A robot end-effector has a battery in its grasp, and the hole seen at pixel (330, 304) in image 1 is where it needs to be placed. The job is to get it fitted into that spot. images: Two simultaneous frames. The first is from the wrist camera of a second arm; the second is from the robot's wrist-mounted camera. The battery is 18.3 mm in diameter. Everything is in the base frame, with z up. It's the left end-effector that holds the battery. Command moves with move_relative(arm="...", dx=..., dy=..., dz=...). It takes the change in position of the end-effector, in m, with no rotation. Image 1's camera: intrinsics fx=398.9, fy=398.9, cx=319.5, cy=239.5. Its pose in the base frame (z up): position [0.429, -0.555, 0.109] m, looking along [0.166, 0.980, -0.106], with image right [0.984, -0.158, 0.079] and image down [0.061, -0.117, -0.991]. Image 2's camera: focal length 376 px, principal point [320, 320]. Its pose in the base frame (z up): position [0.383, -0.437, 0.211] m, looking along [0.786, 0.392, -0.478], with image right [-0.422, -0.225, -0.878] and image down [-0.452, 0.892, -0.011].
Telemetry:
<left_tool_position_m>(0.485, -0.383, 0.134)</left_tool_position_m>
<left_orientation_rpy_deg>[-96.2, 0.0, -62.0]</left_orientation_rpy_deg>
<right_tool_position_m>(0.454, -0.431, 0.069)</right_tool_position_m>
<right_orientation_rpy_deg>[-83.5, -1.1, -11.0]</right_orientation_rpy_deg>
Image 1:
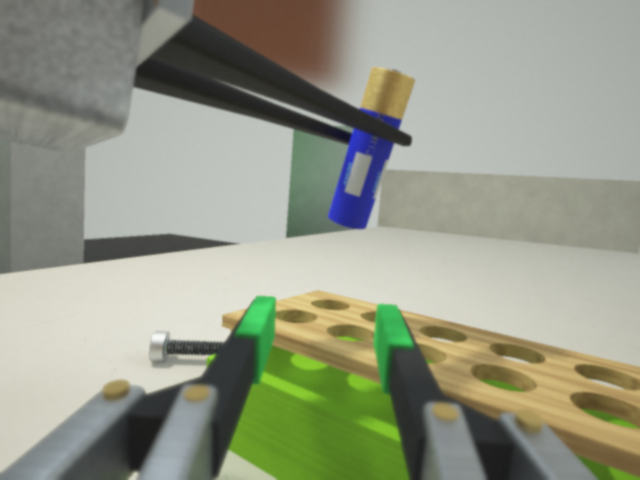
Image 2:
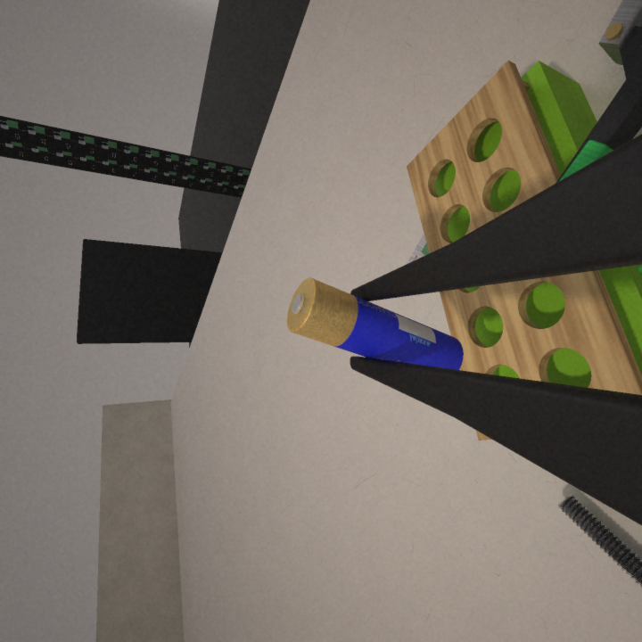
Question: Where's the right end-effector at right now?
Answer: (0.454, -0.431, 0.069)
